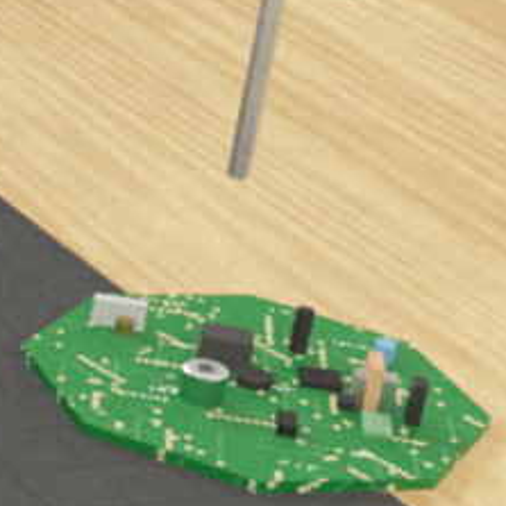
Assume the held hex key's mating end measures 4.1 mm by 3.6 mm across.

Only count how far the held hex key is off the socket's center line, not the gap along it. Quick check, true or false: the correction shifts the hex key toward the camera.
True
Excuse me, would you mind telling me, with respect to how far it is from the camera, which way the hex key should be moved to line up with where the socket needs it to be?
Nearer the camera
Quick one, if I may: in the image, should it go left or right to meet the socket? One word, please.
right
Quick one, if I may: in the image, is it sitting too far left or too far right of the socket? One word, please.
left
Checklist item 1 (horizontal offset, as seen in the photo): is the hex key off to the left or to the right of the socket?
Left
